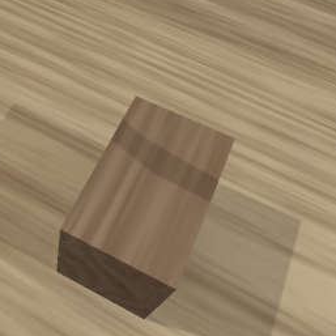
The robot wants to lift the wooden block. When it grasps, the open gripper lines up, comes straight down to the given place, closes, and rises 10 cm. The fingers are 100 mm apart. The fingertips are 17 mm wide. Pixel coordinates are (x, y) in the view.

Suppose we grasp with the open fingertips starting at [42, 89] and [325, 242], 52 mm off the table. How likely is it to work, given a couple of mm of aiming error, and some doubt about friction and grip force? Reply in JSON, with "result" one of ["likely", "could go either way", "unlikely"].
{"result": "unlikely"}
